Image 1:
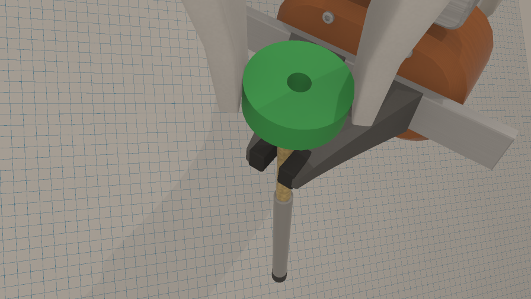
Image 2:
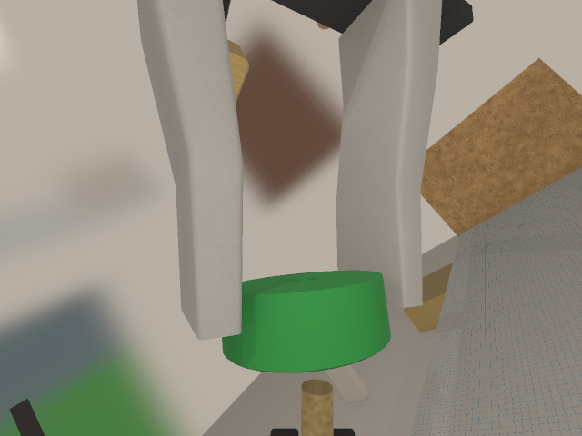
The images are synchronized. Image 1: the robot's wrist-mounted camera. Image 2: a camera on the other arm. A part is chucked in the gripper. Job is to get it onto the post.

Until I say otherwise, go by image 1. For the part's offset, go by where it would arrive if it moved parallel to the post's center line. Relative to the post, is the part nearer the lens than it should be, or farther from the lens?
Nearer

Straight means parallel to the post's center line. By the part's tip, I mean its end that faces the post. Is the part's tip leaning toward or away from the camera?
It's leaning away from the camera.

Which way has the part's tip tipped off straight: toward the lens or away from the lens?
Away from the lens, by 4°.

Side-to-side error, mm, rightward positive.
1.9 mm

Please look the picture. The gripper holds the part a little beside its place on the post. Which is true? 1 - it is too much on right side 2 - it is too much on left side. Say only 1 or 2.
1

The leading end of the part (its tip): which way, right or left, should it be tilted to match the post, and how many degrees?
Right, 5°

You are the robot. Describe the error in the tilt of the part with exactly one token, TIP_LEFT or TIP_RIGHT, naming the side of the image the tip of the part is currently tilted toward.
TIP_LEFT

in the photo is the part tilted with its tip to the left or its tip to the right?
left
